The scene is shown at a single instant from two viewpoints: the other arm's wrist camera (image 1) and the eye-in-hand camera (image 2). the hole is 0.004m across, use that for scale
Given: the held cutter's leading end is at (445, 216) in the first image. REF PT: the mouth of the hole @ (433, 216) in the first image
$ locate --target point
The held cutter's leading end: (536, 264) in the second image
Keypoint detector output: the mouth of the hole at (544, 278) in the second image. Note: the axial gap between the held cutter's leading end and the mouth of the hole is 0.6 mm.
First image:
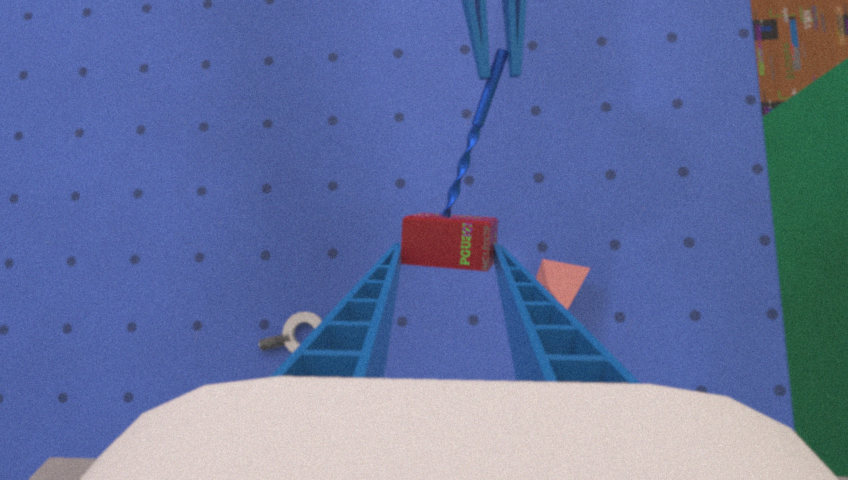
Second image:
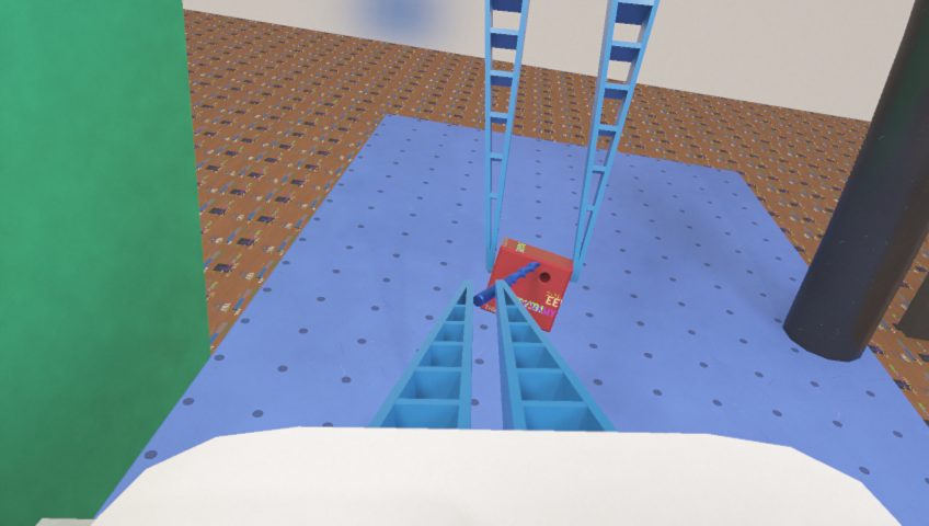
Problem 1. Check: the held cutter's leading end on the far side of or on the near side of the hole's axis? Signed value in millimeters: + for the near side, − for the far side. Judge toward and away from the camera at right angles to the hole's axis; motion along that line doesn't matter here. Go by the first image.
4.8
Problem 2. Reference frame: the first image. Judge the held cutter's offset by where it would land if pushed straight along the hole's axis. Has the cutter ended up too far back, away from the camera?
No
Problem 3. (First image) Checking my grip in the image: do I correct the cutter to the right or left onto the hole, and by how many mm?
Left, 3.9 mm
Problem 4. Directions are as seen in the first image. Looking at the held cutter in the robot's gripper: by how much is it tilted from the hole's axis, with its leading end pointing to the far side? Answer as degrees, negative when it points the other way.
1
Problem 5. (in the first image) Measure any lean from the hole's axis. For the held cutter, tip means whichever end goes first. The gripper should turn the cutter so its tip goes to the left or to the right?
So the tip goes to the right.
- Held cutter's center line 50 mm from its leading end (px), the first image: (497, 66)
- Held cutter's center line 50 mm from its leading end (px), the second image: (484, 297)
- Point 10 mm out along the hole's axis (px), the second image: (543, 285)
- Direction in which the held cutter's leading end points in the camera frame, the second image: [0.42, -0.19, 0.89]
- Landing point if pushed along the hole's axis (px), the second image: (536, 264)
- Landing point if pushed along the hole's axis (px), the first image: (445, 218)
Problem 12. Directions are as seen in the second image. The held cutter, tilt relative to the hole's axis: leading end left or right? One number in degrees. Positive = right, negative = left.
16
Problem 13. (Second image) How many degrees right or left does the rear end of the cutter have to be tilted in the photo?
16° right.
